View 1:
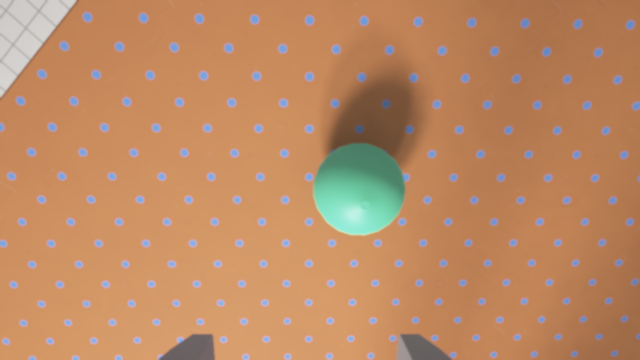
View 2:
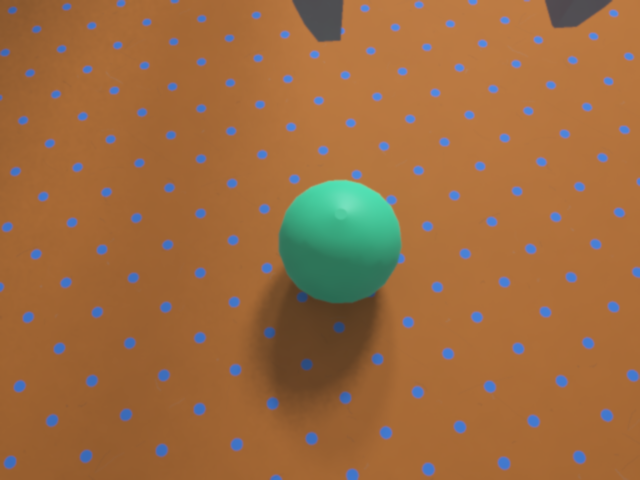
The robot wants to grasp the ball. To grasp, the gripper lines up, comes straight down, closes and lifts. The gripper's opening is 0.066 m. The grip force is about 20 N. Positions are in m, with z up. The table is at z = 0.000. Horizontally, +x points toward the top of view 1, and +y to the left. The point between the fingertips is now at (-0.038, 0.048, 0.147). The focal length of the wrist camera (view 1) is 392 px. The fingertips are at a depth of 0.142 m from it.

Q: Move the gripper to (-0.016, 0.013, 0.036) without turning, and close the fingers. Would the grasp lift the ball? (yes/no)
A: yes
